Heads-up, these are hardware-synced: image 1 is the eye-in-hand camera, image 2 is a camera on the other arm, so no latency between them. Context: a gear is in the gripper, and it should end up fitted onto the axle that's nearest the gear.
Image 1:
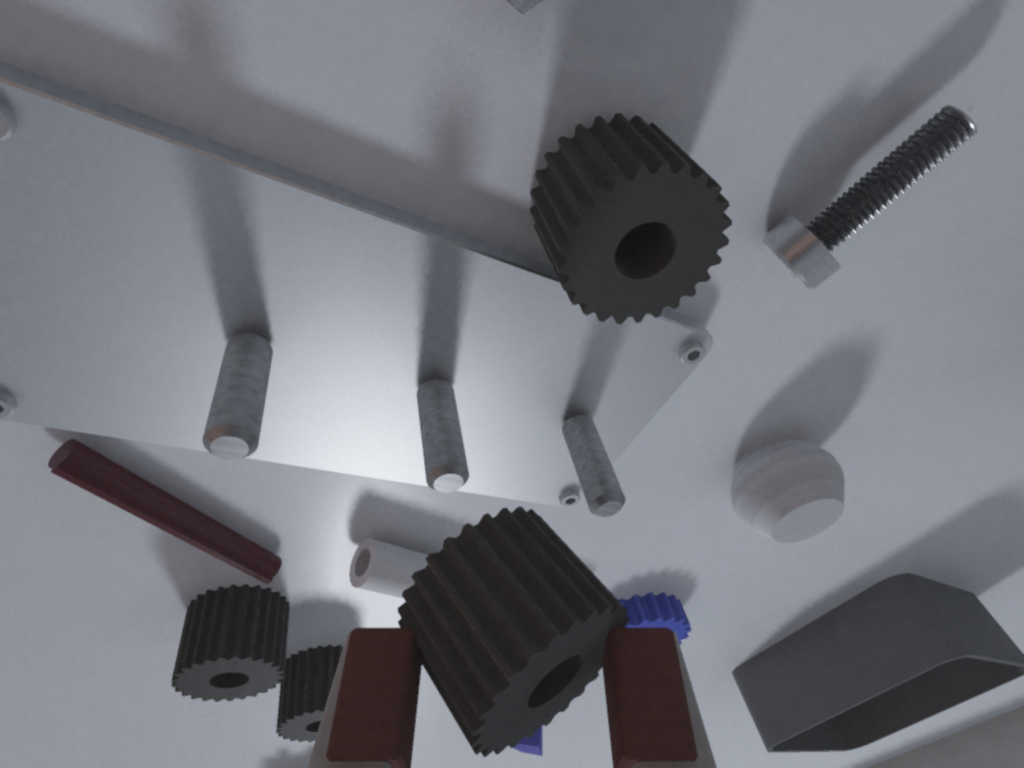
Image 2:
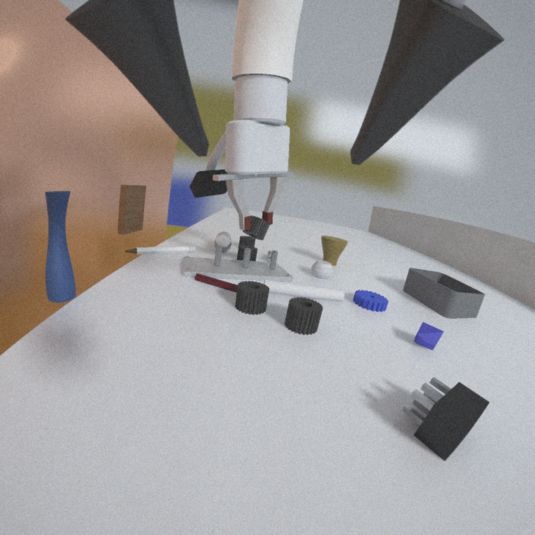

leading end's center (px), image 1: (475, 574)
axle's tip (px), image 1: (448, 483)
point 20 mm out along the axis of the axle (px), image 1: (462, 579)
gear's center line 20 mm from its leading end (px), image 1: (548, 671)
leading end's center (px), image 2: (252, 235)
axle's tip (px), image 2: (248, 248)
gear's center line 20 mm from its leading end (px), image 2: (258, 221)
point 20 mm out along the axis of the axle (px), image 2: (250, 233)
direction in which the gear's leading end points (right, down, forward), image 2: [-0.40, 0.92, -0.07]
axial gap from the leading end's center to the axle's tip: 18 mm
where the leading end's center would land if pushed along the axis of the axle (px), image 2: (250, 248)
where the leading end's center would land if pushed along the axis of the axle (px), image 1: (461, 490)

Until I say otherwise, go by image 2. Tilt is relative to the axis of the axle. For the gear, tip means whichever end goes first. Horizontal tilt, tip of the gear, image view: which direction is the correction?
Right

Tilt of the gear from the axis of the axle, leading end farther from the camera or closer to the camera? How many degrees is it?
closer, 19°

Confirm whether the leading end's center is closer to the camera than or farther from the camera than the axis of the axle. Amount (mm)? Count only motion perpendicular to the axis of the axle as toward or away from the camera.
0 mm
